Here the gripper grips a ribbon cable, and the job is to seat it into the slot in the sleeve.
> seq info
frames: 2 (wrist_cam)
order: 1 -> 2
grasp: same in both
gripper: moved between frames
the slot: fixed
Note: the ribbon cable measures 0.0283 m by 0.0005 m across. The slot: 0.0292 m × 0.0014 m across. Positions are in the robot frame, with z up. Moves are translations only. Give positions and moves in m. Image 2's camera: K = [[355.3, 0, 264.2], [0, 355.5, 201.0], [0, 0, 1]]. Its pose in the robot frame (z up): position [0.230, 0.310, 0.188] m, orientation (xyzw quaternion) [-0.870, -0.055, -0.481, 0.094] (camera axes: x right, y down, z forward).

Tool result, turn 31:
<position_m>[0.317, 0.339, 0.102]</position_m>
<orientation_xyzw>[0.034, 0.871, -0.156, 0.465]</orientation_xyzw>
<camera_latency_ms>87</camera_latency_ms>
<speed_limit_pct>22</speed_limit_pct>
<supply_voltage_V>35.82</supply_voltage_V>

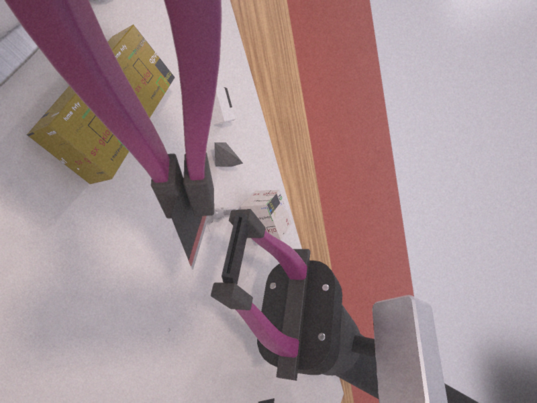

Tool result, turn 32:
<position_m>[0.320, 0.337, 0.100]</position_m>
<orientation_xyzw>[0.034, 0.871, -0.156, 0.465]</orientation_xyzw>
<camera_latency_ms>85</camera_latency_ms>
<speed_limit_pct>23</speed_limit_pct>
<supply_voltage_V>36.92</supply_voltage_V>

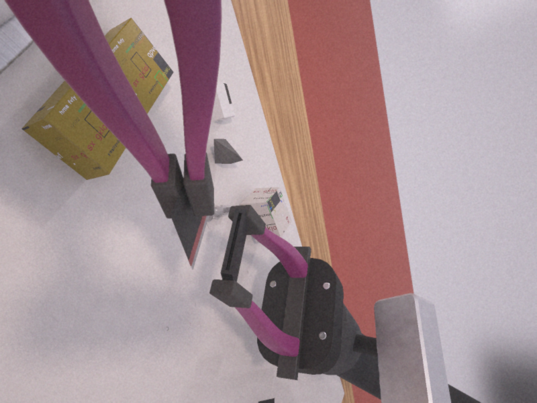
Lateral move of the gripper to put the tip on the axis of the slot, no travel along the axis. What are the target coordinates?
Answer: [0.328, 0.342, 0.110]
